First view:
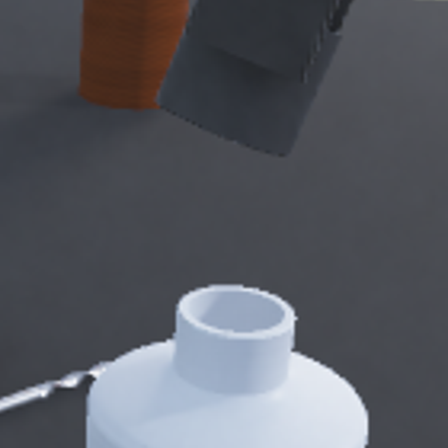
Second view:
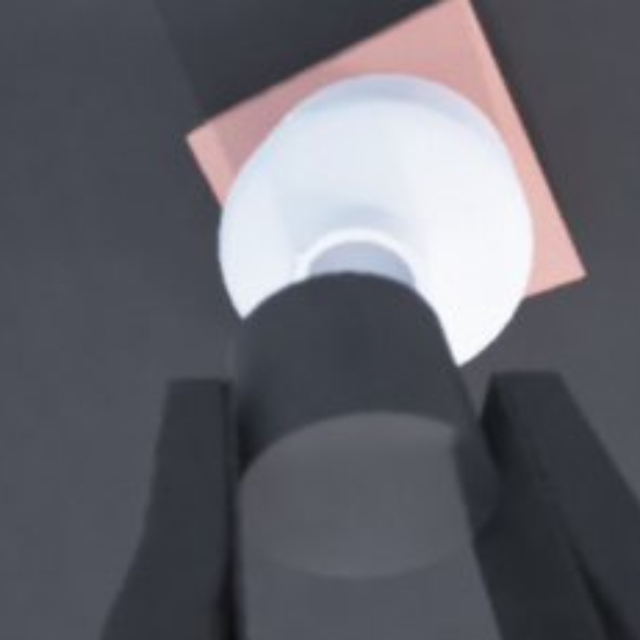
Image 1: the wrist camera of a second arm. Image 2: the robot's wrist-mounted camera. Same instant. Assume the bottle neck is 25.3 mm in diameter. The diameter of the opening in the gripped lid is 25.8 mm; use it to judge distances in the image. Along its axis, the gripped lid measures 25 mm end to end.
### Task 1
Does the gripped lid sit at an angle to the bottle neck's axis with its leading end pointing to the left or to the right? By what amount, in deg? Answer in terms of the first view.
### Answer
left, 18°
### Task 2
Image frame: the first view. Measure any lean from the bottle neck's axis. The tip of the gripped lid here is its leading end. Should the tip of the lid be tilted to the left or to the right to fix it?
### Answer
The tip should be tilted to the right.
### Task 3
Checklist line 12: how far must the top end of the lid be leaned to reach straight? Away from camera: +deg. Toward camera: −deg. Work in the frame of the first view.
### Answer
-12°
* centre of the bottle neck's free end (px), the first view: [236, 310]
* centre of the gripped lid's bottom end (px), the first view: [222, 128]
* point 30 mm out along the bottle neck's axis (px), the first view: [249, 178]
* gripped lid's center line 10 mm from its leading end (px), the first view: [241, 81]
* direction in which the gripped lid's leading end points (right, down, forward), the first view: [-0.36, 0.89, 0.29]
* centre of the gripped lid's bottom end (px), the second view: [335, 355]
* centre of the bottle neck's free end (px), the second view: [358, 293]
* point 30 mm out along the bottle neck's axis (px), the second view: [342, 365]
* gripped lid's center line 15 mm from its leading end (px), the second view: [352, 436]
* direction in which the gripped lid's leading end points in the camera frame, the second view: [0.04, -0.62, 0.78]
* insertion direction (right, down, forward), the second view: [0.30, -0.37, 0.88]
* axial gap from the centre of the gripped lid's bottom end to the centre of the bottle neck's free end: 39.9 mm
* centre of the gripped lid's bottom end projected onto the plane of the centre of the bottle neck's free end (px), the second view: [358, 260]
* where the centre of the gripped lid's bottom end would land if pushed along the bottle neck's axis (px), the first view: [206, 306]
